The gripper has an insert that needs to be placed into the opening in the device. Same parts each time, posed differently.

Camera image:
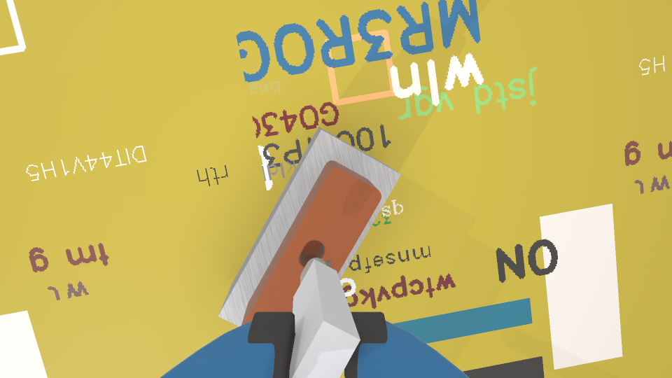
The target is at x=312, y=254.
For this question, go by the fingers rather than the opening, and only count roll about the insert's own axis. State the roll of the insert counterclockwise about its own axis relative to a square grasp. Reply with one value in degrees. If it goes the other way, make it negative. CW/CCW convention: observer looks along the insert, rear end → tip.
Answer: -29
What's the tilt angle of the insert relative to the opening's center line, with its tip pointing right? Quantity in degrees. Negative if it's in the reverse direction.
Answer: -1
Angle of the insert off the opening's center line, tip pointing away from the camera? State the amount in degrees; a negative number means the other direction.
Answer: 6
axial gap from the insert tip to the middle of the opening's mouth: 19.8 mm

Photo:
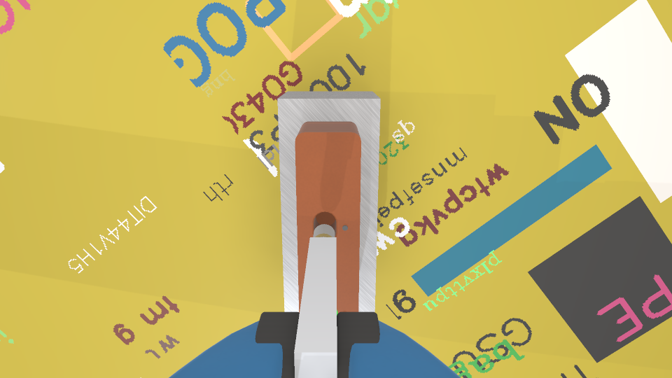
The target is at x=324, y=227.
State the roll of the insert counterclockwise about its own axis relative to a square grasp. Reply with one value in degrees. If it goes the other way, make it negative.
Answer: 0
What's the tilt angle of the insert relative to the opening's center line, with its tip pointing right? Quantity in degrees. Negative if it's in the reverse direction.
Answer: 0
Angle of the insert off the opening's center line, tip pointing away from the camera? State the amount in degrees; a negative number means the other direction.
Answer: 0
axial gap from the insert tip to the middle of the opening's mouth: 8.5 mm

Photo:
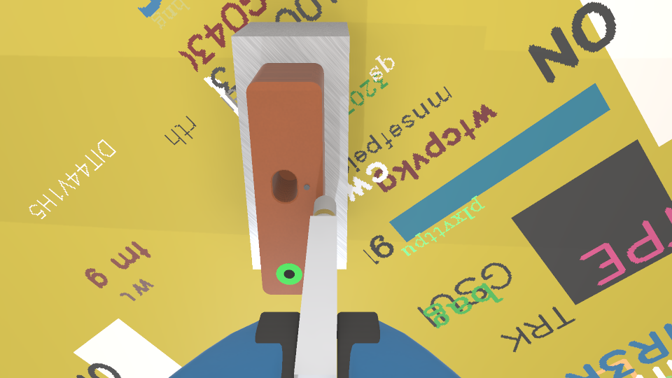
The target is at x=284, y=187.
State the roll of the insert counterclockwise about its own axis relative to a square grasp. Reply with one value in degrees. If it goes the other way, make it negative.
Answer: 0
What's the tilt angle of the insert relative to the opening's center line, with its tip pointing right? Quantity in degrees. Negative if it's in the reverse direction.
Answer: 0
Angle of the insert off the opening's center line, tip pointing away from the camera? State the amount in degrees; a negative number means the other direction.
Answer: -1
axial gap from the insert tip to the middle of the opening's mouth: 0.3 mm

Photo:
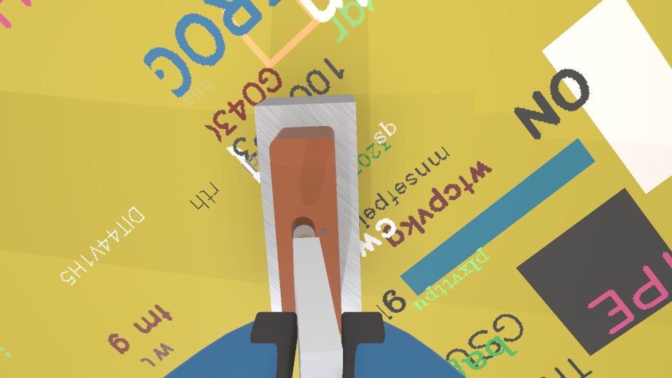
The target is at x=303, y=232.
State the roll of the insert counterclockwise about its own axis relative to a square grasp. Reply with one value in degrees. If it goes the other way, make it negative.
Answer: 0
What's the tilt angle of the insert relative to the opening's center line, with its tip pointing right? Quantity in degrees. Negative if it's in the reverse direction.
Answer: -6
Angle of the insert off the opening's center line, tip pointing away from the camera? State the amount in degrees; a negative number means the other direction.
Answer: 1
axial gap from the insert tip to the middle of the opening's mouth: 10.2 mm

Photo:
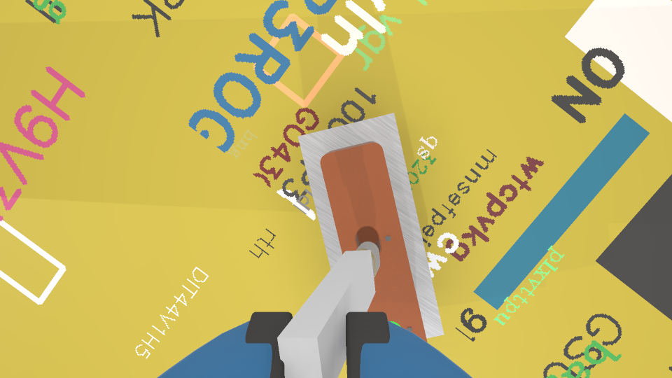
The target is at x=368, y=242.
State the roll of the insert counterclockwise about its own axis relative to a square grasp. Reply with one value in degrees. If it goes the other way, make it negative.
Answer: 7
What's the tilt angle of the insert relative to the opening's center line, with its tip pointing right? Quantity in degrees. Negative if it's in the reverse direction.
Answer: 11
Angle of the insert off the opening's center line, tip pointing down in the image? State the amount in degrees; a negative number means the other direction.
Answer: -2
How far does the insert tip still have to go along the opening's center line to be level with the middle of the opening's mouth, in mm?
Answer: Can't tell exactly from nearly end-on: about 2 to 21 mm. A side view would settle it.

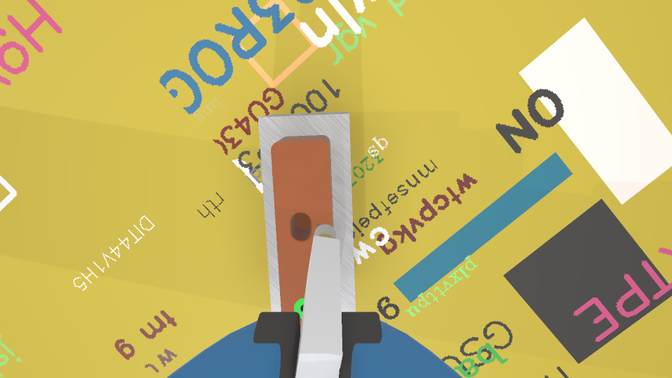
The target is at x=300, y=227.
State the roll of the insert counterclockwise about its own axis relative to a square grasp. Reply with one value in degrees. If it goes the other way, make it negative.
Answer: -9
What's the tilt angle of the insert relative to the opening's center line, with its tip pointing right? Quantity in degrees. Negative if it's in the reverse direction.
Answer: 0
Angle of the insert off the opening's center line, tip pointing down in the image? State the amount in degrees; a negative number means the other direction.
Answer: -5
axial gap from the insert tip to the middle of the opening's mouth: 27.6 mm

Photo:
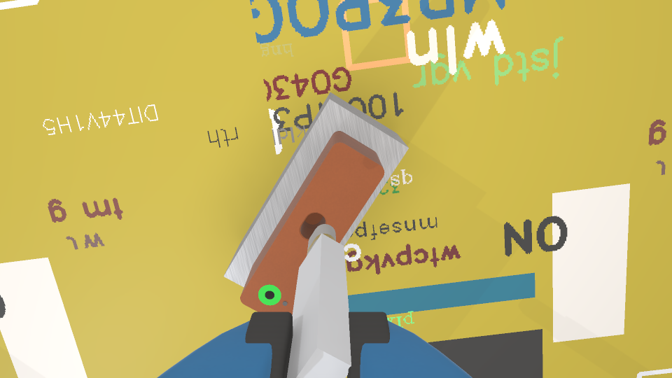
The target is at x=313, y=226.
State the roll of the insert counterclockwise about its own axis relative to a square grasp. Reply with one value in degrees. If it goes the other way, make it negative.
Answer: -32
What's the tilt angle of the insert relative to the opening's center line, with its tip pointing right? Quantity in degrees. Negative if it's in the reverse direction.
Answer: -1
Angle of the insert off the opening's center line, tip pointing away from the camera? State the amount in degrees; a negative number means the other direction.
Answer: 0
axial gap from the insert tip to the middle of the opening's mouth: 23.5 mm

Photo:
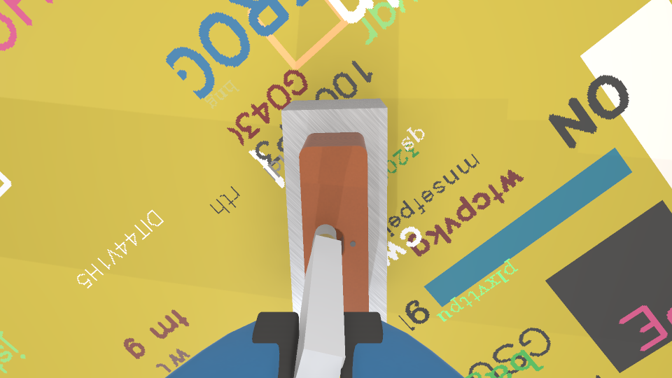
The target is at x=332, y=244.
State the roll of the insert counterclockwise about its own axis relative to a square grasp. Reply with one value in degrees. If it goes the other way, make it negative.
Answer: -14
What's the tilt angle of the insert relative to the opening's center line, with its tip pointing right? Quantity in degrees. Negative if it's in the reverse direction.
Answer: -1
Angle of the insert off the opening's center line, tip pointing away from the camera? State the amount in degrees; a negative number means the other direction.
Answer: 0
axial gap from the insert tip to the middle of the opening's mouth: 1.6 mm
